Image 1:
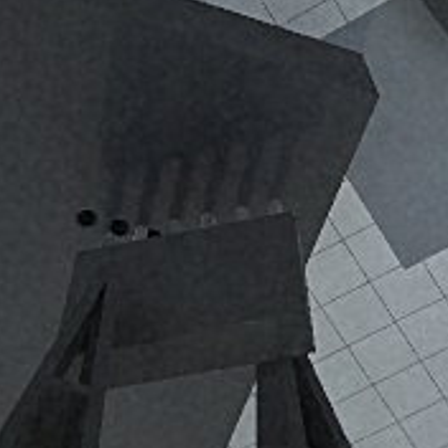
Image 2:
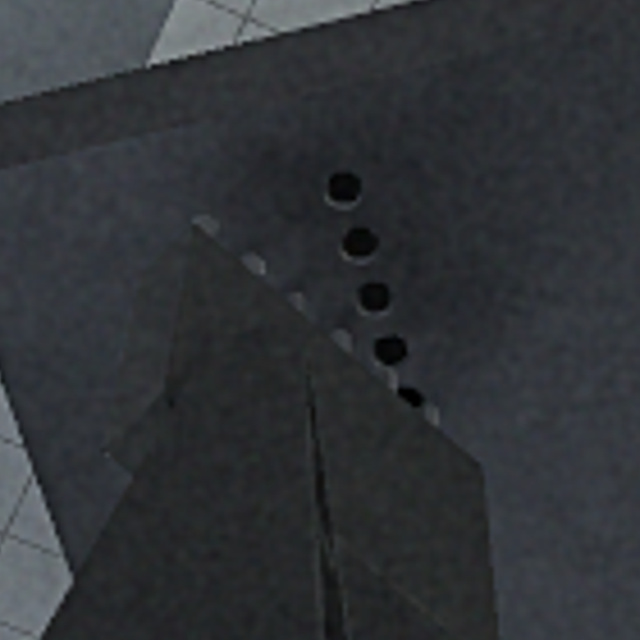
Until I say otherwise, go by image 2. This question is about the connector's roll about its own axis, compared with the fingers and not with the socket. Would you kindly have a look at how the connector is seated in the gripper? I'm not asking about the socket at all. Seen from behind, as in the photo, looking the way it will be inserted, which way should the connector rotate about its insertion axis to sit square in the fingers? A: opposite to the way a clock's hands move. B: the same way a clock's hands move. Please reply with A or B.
B

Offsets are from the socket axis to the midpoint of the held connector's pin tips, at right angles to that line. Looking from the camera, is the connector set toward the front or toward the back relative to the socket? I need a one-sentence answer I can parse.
It is set toward the front.

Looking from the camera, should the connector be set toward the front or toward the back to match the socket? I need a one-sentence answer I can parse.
It should be set toward the back.

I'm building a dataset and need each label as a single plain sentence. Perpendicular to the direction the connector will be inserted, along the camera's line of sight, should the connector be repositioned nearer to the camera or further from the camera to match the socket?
It should be repositioned further from the camera.

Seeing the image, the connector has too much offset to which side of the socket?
The left

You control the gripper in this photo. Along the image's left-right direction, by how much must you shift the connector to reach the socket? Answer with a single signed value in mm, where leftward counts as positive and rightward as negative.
-5 mm

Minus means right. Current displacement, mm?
5 mm

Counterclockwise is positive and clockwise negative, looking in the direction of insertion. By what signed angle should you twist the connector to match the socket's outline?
-31°

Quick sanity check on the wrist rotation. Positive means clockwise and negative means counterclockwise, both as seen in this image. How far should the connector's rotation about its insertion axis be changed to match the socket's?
31°
